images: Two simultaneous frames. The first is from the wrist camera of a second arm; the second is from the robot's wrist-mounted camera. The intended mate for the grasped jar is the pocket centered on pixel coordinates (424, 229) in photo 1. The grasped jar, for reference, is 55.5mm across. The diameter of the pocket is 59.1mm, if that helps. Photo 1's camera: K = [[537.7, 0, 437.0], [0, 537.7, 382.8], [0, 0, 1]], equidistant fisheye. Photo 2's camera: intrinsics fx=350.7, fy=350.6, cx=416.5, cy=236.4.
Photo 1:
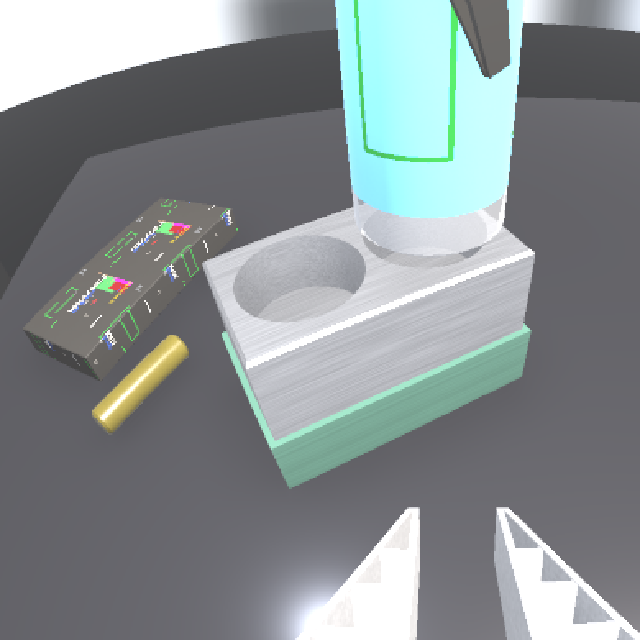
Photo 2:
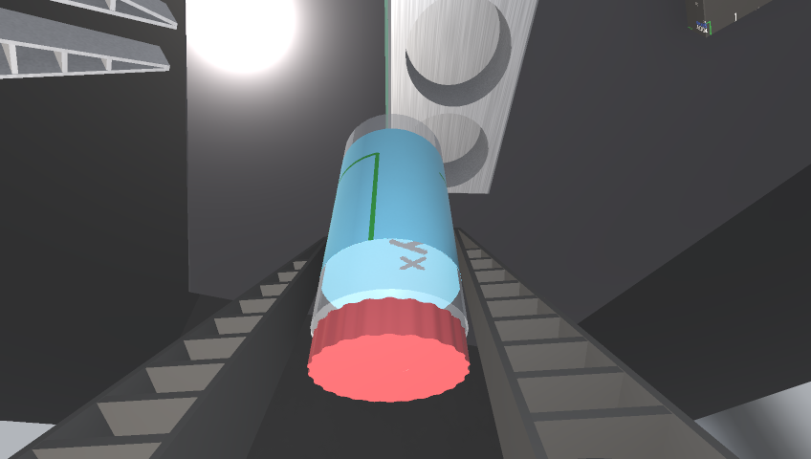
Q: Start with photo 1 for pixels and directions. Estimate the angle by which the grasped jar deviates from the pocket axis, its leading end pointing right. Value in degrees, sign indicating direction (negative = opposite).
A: 0

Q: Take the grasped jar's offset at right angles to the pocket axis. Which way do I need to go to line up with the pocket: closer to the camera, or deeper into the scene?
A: Deeper into the scene.
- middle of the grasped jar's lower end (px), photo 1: [429, 215]
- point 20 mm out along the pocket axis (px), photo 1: [424, 193]
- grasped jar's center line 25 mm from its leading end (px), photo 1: [429, 156]
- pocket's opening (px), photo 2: [445, 153]
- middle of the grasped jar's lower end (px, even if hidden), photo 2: [393, 157]
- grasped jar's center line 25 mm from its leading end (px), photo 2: [393, 184]
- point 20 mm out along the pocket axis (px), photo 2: [448, 170]
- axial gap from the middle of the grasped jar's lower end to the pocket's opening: 33.9 mm
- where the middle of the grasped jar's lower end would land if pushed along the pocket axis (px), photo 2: [394, 128]
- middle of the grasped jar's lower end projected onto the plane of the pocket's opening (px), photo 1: [429, 283]

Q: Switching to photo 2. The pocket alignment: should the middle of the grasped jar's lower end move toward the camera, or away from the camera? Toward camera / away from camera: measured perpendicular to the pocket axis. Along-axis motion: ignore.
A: away
